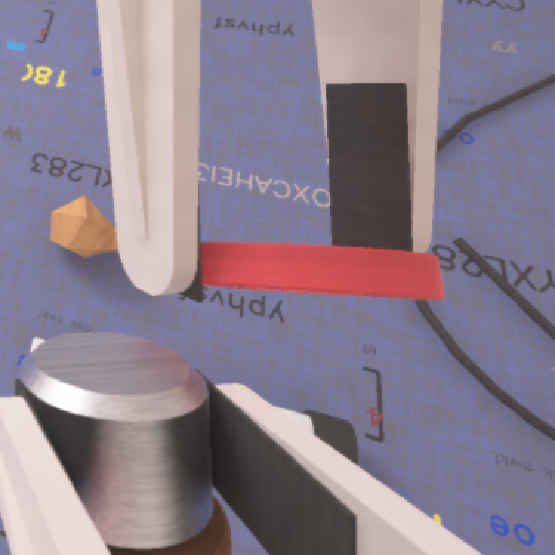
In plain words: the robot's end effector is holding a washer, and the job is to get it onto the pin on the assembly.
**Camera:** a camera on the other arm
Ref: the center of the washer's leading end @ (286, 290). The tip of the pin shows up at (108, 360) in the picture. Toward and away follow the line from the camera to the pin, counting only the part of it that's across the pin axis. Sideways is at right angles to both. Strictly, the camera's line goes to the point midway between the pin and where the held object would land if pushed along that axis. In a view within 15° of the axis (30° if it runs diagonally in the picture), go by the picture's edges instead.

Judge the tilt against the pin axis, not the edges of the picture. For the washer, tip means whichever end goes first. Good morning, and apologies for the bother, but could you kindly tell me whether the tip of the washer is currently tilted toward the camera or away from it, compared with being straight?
Toward
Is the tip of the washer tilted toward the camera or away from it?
toward
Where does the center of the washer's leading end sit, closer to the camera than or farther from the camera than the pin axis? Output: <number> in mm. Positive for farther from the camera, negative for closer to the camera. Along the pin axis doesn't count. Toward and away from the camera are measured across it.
+20.9
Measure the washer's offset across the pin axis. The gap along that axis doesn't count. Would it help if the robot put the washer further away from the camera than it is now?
No
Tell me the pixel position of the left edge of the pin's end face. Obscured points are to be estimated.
(34, 349)
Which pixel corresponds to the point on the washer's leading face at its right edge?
(439, 300)
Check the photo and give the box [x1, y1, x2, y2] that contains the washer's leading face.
[154, 281, 444, 300]
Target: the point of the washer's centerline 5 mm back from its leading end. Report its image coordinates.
(282, 255)
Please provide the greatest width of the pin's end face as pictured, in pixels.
157 px
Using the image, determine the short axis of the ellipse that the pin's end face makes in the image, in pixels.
61 px
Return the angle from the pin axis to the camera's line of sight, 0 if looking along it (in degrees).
68°
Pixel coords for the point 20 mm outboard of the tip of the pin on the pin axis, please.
(103, 211)
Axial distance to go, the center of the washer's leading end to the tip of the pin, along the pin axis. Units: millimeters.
5.4 mm
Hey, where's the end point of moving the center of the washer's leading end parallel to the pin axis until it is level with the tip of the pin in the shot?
(287, 326)
